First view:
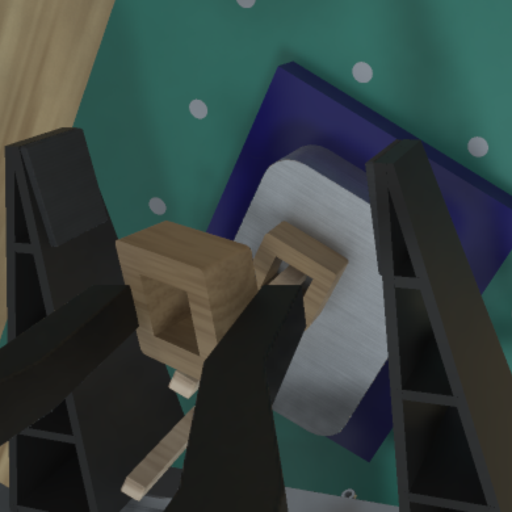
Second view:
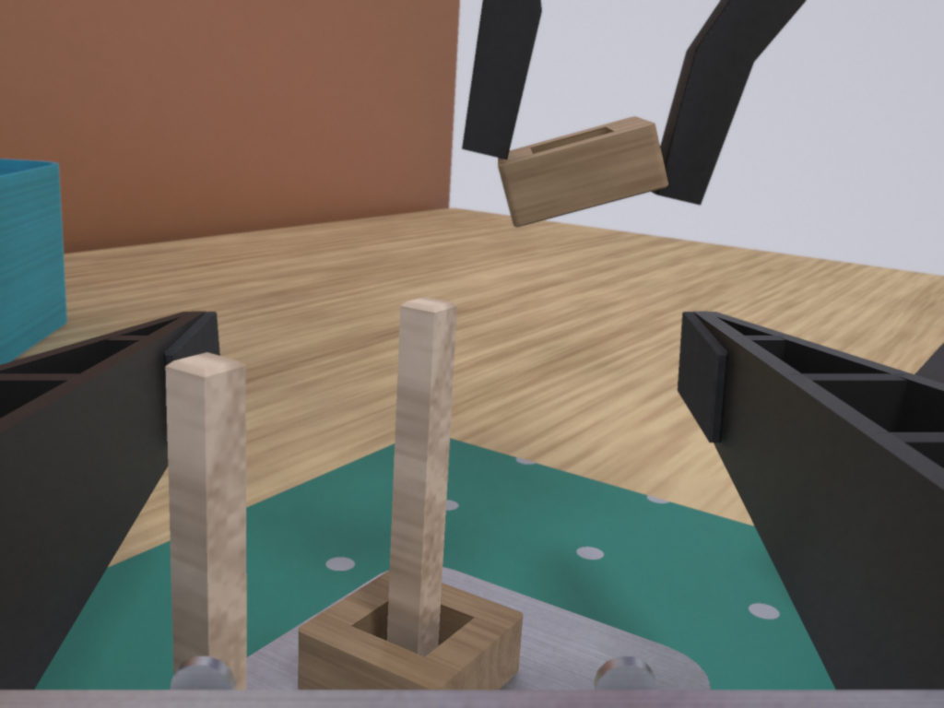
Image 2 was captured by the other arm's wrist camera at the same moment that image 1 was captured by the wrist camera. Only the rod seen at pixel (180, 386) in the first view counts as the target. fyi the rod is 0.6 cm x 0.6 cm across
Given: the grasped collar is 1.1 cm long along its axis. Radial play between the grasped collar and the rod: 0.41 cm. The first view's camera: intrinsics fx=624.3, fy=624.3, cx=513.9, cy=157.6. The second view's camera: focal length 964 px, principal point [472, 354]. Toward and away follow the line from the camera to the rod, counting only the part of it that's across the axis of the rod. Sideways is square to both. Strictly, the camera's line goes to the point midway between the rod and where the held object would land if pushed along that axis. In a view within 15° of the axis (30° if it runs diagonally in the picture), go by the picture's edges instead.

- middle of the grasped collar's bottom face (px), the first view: [216, 289]
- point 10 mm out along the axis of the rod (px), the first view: [152, 413]
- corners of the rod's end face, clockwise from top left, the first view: [175, 375], [191, 385], [185, 397], [169, 387]
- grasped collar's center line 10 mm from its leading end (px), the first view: [172, 313]
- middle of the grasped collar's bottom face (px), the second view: [584, 197]
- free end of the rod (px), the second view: [429, 301]
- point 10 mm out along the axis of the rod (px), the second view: [432, 233]
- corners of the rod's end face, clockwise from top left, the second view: [406, 301], [425, 296], [451, 302], [433, 307]
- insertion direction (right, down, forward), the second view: [-0.06, 0.96, 0.26]
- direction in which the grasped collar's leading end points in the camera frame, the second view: [0.27, 0.93, 0.27]
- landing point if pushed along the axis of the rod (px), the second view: [578, 267]
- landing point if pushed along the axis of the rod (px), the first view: [251, 261]

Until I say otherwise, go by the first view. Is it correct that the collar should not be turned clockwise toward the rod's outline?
No

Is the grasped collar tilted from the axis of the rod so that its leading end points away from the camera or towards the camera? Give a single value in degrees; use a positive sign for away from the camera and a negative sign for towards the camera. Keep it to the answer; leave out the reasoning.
-15

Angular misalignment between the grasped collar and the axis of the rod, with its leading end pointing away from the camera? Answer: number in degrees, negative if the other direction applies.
-15

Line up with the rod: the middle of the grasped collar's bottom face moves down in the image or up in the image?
down

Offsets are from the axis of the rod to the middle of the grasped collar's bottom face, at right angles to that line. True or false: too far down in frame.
False

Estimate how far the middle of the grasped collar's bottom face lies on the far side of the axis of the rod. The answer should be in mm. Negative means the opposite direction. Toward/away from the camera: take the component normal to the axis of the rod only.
-43

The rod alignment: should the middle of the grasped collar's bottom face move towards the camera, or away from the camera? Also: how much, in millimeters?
away, 43 mm

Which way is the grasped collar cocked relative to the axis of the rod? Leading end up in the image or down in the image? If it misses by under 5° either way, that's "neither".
down

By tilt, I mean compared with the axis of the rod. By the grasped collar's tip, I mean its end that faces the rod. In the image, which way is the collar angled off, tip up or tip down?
Tip down
